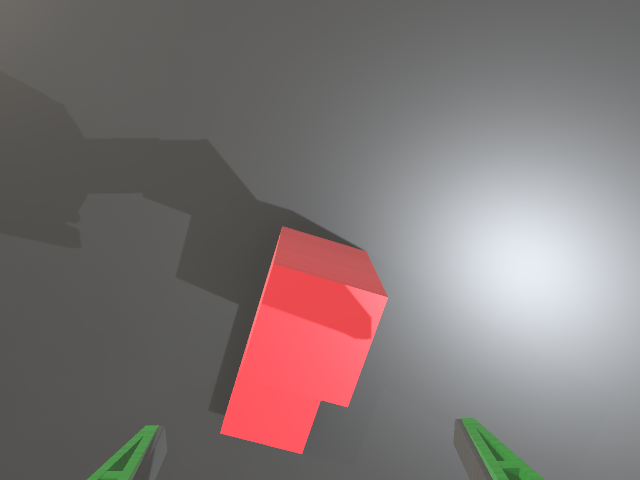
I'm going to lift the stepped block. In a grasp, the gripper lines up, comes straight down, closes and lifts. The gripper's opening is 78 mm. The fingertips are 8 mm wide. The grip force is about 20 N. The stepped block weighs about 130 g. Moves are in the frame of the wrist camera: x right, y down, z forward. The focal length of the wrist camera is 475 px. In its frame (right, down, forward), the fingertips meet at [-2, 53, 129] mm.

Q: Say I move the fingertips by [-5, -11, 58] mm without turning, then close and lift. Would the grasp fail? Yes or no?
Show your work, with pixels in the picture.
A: Open fingertips: [201, 347] and [399, 343]
Their height above the table: 42 mm
Way in: clear.
The fingers overlap it by 19 mm from their tips.
Width at the pads: 44 mm
Once gripped, the pads press on it about 10° from head-on.
Weight: about 130 g
Center of mass: [302, 326], 1 mm horizontally from the middle of where it's gripped
The pads can hold that.
Answer: No

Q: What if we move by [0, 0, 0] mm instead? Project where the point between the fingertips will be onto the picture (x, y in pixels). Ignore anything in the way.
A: [312, 434]

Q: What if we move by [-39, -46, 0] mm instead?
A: [166, 266]

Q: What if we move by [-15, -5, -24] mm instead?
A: [240, 456]

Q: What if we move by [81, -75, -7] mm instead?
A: [627, 152]

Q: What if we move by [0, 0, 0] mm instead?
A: [311, 433]
